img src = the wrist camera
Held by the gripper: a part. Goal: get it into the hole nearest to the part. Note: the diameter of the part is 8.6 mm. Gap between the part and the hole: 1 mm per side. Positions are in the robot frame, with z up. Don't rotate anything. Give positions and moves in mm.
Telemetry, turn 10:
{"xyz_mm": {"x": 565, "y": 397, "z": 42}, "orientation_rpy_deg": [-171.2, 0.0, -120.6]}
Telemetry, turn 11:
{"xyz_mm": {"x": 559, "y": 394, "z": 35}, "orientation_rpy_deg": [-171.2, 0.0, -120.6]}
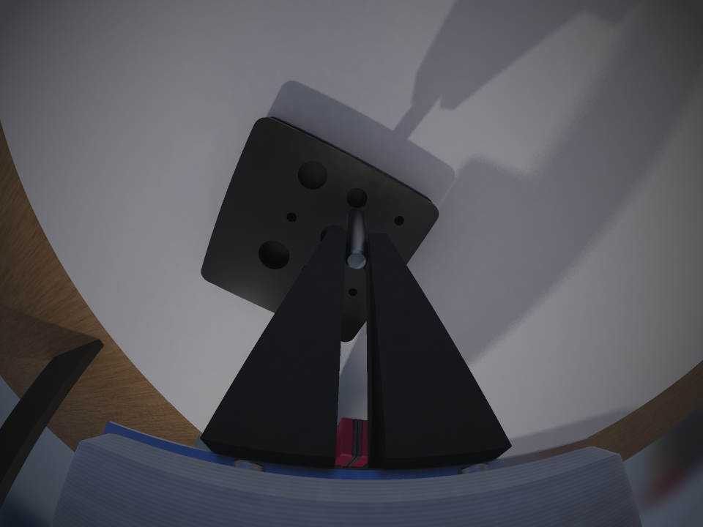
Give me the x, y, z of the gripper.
{"x": 559, "y": 394, "z": 35}
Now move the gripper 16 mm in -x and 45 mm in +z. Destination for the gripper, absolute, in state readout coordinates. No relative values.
{"x": 543, "y": 394, "z": 80}
